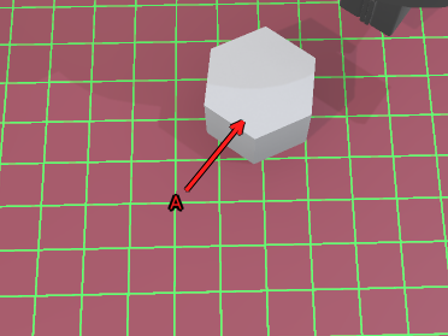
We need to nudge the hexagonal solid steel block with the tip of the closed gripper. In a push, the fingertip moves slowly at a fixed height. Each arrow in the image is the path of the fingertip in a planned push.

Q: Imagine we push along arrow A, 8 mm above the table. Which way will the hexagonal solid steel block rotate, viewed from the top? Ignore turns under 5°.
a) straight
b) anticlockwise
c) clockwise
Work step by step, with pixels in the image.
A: The push goes from (187, 189) to (241, 122).
In the image, it goes mostly up.
The center of mass is at (259, 96). Projected to the push's height, it's at (259, 101).
The push's line passes through the center of mass.
Pushing up, through the center of mass, slides it with almost no turn.
Answer: a
